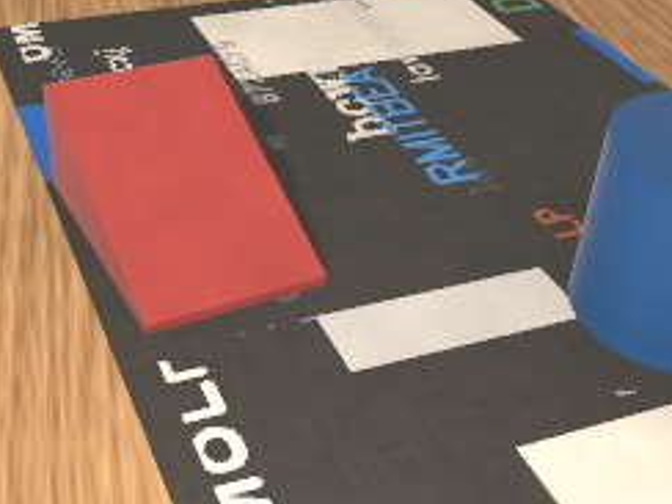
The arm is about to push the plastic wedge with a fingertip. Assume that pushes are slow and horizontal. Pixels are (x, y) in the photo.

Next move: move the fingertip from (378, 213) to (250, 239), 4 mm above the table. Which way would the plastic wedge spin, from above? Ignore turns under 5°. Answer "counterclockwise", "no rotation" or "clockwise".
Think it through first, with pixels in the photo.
In the photo, it goes mostly left.
The center of mass is at (166, 178). Projected to the push's height, it's at (167, 199).
The push's line passes below the center of mass.
Pushing left, below the center of mass, turns it clockwise.
Answer: clockwise
